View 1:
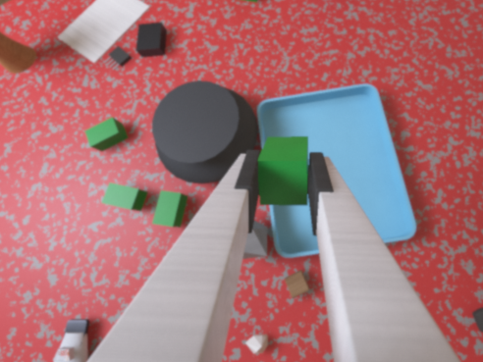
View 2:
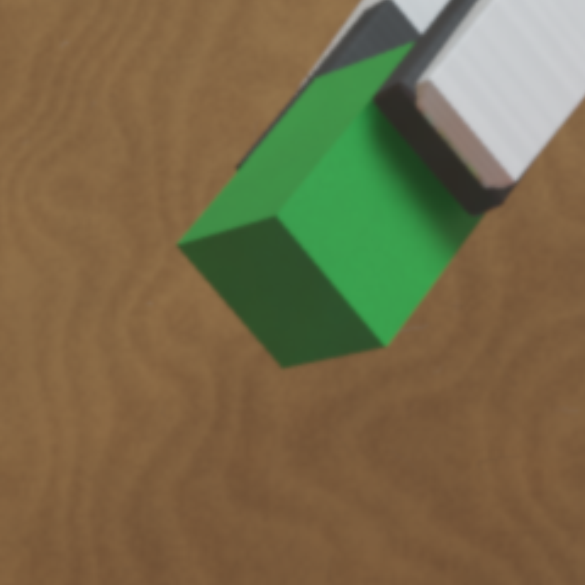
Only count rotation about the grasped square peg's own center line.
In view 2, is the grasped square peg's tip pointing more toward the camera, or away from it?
toward
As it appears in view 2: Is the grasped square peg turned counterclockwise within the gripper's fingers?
no
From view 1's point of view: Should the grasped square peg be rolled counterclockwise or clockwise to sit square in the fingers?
clockwise
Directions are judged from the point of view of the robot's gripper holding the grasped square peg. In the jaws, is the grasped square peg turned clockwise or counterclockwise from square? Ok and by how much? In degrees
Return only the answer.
counterclockwise, 4°
